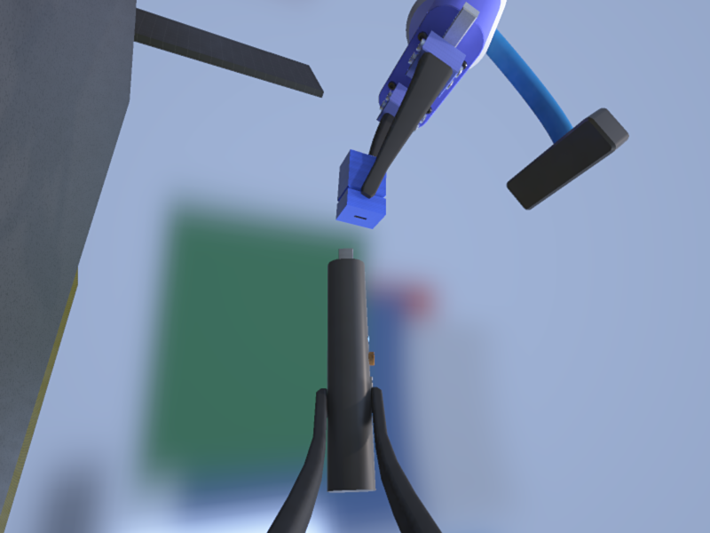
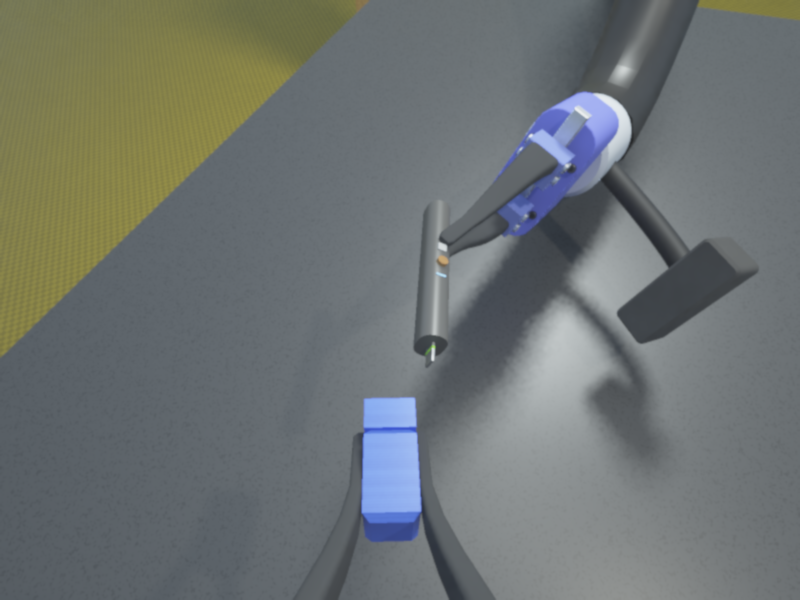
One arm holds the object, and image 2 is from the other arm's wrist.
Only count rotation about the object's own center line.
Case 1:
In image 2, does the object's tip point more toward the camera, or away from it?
toward
